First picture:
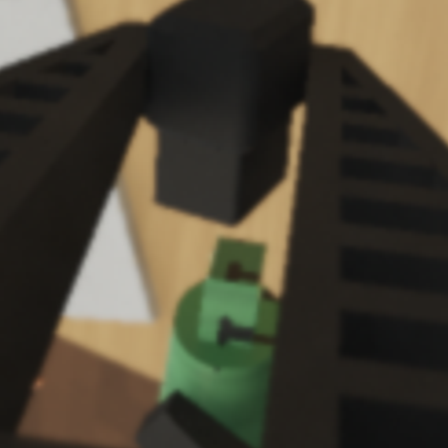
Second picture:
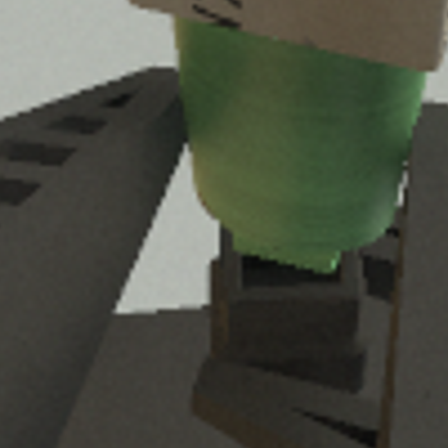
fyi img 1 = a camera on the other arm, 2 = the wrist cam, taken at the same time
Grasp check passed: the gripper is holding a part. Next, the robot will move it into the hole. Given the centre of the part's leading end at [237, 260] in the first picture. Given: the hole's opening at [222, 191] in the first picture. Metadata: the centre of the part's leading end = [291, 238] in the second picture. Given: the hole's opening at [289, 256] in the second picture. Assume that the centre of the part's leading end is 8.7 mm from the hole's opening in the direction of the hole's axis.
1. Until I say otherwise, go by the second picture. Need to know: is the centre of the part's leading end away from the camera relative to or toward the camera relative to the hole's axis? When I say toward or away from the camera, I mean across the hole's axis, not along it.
toward

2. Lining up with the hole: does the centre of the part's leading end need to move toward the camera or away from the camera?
away

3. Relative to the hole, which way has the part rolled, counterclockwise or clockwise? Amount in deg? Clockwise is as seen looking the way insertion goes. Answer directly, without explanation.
clockwise, 19°

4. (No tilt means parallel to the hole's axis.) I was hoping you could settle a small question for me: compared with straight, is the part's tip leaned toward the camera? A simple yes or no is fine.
Yes

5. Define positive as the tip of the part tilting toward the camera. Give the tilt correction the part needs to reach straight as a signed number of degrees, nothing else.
-3
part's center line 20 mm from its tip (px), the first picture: [219, 394]
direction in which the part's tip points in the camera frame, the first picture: [0.11, -0.92, -0.38]
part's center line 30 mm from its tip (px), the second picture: [300, 54]
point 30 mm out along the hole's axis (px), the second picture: [295, 99]
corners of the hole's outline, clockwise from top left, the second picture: [237, 231], [337, 227], [342, 282], [240, 287]
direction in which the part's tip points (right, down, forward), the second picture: [-0.04, 0.62, 0.78]
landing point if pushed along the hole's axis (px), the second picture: [290, 278]
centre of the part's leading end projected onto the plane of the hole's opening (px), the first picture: [242, 197]
